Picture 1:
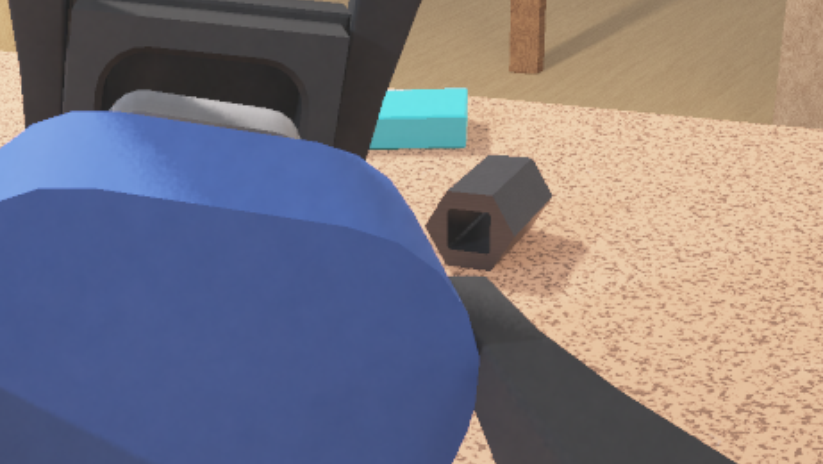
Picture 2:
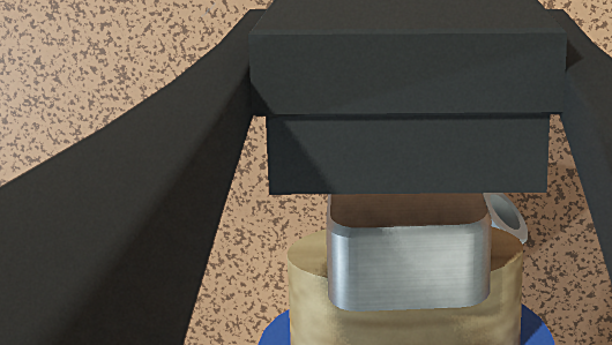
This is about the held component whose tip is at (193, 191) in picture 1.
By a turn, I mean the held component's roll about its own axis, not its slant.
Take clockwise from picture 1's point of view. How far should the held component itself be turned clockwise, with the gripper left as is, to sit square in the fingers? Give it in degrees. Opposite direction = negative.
-8
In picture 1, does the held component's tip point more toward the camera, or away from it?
away
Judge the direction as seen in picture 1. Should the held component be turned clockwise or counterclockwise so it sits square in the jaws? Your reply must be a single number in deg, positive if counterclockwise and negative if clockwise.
8
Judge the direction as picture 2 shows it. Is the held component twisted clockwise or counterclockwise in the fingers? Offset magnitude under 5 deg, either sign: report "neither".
counterclockwise
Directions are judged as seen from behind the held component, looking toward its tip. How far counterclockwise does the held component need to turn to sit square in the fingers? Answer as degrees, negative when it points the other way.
8
